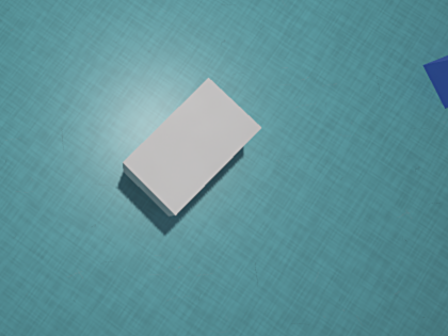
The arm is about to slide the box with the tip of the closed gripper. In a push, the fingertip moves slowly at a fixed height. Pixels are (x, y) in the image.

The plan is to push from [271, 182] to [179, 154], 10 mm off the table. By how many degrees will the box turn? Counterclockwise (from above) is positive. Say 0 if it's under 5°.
0
